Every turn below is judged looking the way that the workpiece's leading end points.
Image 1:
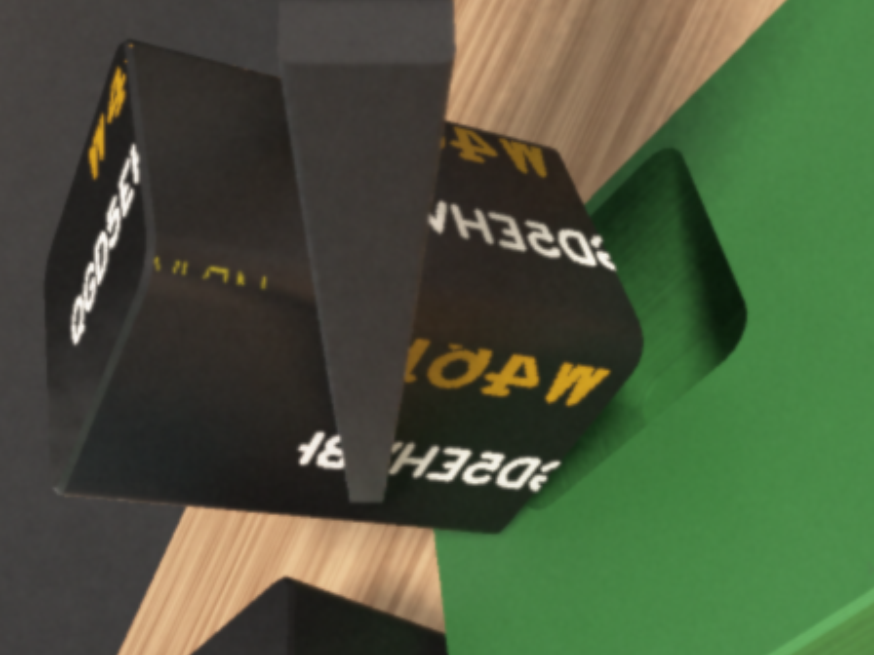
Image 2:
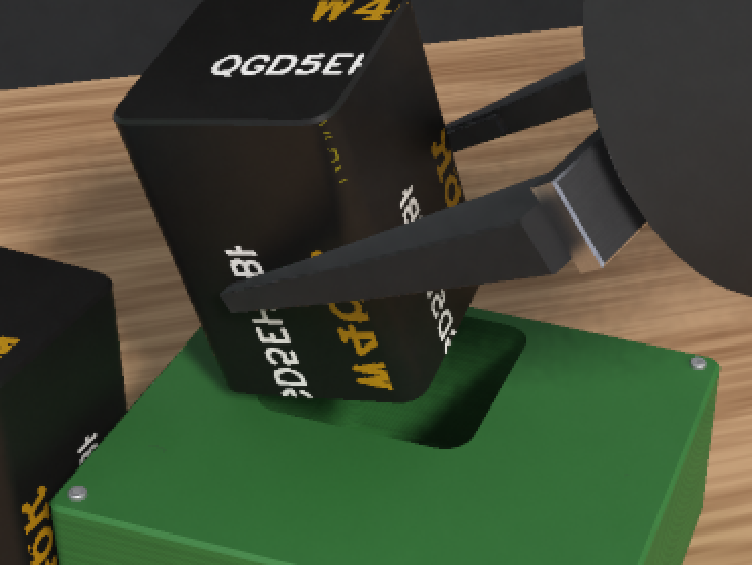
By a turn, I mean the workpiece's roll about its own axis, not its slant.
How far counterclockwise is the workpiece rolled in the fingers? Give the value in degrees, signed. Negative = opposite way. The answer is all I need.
+17
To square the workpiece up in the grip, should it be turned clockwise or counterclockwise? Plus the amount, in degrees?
17 degrees clockwise
